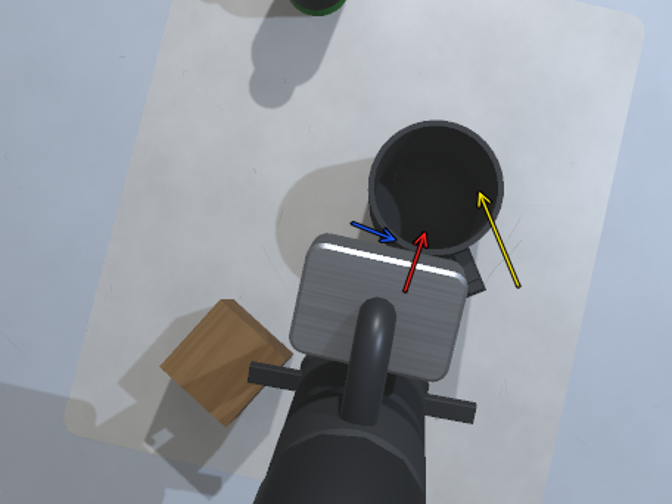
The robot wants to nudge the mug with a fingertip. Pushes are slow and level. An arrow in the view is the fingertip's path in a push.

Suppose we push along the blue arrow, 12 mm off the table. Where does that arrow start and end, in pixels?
From (352, 223) to (393, 239)

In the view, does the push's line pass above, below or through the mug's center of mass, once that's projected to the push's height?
Below it

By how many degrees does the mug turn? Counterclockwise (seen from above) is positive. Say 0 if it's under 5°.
19
